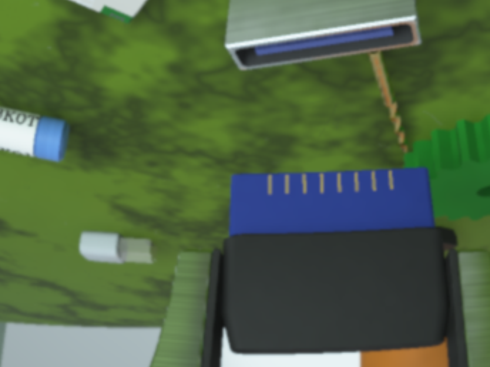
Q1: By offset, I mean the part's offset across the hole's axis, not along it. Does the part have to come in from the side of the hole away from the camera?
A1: Yes

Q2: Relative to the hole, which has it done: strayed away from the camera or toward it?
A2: away

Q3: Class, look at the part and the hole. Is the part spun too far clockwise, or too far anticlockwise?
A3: clockwise

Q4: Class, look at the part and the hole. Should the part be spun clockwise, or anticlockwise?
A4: anticlockwise

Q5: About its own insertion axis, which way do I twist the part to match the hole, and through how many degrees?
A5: Counterclockwise, through 13 degrees.

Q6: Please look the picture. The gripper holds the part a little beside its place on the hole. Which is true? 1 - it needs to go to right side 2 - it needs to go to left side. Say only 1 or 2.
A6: 2
